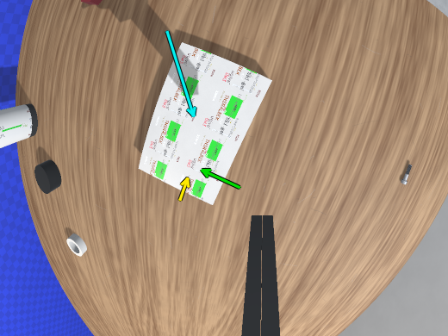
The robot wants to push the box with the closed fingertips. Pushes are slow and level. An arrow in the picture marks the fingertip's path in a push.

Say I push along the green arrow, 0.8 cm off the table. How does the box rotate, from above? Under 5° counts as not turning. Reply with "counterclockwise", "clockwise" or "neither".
clockwise
